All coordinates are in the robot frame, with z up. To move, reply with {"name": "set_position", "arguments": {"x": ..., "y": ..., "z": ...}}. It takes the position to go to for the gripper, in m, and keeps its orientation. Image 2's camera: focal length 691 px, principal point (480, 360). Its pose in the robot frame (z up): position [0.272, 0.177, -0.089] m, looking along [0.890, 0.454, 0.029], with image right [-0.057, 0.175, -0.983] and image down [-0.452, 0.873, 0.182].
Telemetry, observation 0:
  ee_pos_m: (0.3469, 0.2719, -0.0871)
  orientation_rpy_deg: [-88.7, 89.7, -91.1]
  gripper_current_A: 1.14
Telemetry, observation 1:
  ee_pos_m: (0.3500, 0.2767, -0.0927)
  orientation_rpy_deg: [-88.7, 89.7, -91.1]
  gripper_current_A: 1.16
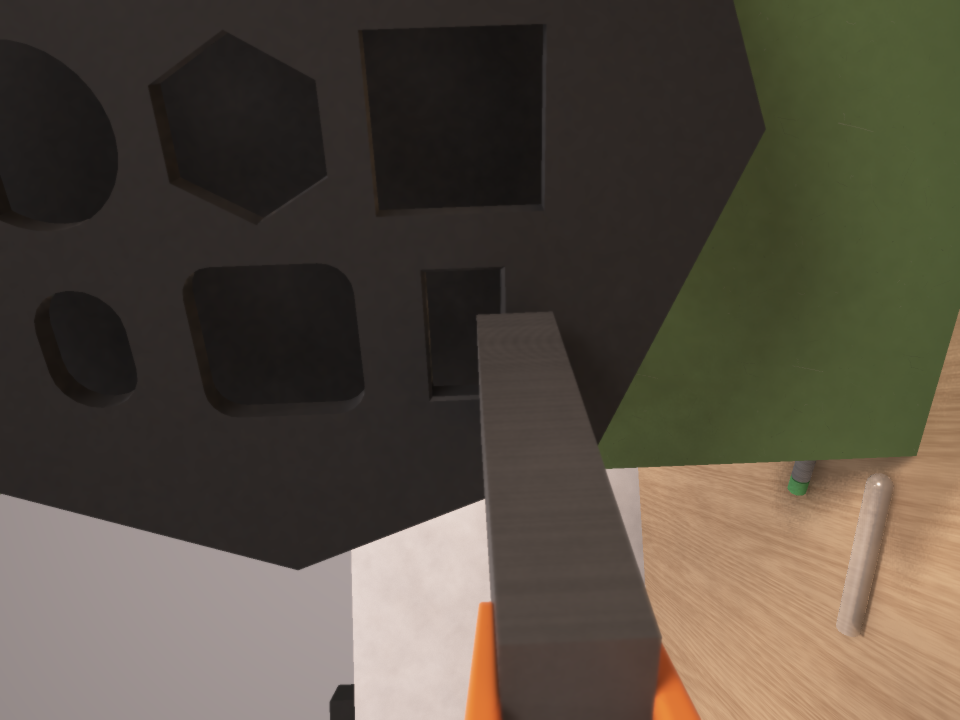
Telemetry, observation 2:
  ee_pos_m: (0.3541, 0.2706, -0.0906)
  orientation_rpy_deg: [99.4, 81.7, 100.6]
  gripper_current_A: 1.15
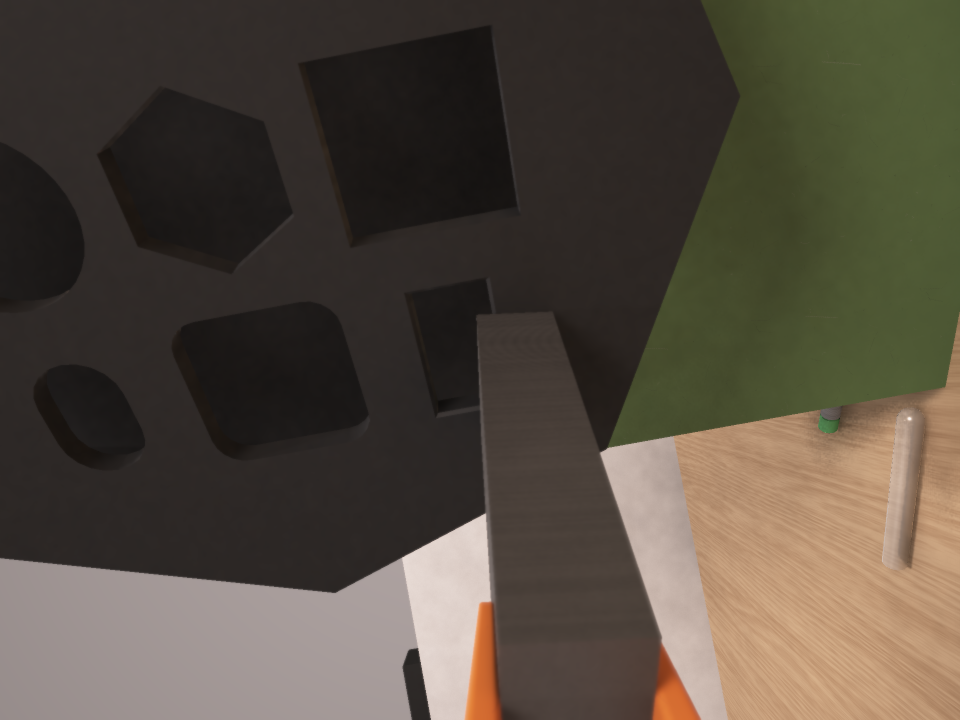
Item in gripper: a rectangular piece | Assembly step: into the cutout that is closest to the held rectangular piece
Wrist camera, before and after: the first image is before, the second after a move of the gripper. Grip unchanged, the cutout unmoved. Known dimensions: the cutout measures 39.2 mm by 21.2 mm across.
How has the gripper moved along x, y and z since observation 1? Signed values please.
(0.0041, -0.0061, 0.0021)
